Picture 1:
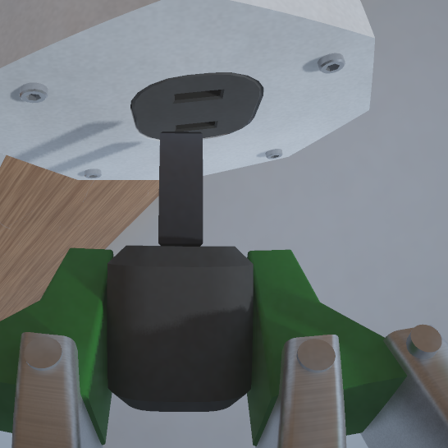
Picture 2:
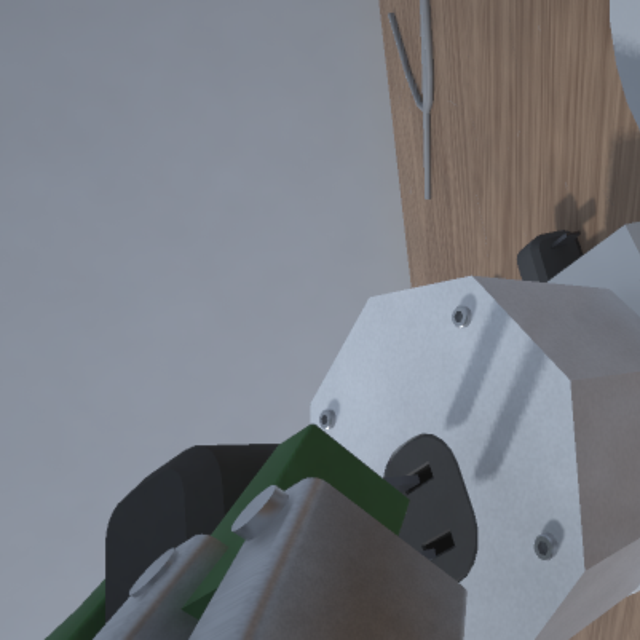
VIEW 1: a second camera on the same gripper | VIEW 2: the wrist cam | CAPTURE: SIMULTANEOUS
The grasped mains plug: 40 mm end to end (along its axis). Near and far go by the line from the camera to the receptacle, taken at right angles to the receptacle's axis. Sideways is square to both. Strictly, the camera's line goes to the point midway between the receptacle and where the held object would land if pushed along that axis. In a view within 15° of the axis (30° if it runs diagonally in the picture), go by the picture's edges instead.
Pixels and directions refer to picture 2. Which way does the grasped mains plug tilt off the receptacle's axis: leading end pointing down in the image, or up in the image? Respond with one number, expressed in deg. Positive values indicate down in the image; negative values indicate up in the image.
7
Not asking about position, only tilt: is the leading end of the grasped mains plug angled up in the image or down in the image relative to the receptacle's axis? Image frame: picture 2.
down
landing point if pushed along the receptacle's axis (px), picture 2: (441, 513)
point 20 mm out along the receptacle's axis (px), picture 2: (323, 545)
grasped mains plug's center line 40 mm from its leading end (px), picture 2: (148, 569)
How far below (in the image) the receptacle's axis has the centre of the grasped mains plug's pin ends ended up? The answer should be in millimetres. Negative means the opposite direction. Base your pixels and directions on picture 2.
1.0
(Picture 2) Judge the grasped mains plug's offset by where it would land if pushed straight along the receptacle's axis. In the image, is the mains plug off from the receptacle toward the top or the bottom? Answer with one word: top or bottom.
bottom
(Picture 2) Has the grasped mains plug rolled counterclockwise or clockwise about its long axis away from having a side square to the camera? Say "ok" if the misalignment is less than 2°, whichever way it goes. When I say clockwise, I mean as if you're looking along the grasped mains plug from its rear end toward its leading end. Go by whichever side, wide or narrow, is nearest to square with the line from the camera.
counterclockwise
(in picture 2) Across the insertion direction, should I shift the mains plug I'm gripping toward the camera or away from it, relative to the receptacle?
I should shift it away from the camera.
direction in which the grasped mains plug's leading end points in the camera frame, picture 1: [0.01, -0.97, 0.22]
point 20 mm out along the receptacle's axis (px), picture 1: (212, 227)
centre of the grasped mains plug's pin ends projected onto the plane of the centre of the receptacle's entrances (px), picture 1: (177, 111)
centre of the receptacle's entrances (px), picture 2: (427, 511)
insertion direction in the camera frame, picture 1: [-0.11, -0.94, 0.32]
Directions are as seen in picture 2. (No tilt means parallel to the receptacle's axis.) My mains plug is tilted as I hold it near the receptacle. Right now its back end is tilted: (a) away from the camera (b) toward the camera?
b
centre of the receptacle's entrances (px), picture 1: (196, 112)
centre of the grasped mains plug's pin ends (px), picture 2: (415, 521)
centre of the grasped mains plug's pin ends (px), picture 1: (181, 142)
